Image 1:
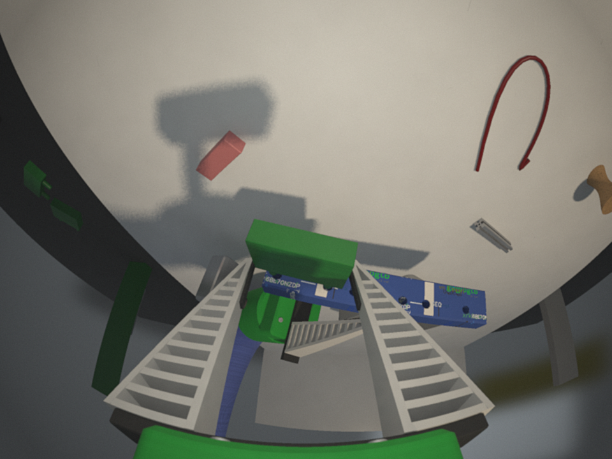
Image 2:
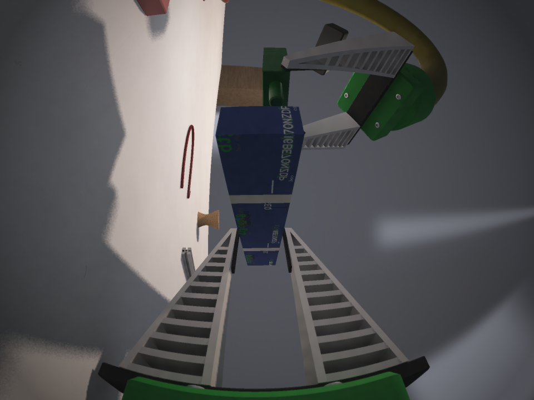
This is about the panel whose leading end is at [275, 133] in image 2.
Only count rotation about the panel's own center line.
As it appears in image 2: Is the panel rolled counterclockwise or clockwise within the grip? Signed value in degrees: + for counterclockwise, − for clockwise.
14
